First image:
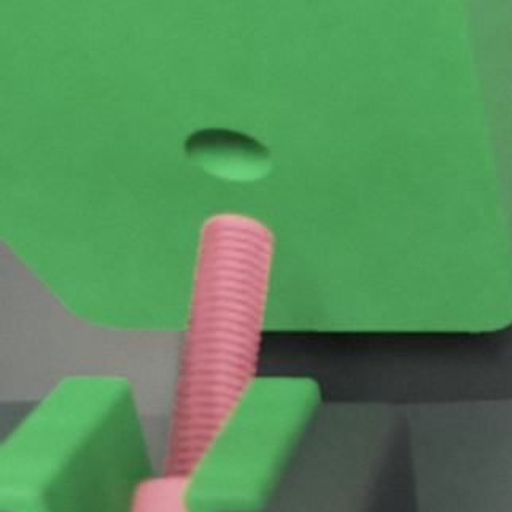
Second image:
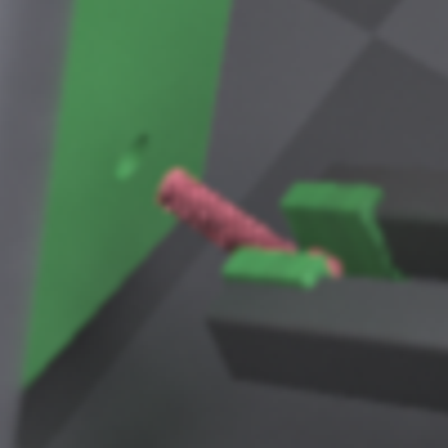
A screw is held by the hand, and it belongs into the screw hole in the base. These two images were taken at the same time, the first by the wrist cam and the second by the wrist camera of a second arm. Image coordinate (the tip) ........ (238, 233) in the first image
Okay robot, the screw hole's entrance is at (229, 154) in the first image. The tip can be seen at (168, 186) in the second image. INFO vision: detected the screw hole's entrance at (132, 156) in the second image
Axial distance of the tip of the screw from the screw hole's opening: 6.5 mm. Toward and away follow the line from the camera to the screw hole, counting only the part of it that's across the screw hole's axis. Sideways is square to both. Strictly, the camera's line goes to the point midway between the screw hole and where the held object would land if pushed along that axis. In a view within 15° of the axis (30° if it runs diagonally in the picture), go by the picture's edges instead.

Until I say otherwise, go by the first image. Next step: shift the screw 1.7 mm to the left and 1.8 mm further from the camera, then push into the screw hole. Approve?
Not yet. That move goes the wrong way. Shift the screw 1.7 mm to the left and 1.8 mm nearer to the camera. Then slide it straight in.
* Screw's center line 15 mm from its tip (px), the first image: (215, 389)
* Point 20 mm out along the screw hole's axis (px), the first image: (197, 360)
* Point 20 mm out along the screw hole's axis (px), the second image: (238, 230)
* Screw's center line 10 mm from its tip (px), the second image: (220, 223)
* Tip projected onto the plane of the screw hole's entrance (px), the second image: (134, 163)
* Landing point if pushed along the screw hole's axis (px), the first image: (247, 171)
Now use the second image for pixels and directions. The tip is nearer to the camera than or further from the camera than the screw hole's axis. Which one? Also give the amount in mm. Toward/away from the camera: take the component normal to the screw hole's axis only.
2.4 mm further
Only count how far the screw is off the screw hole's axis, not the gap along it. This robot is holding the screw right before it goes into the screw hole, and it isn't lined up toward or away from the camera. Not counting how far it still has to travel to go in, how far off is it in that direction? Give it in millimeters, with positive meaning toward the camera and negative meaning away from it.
-2.4 mm
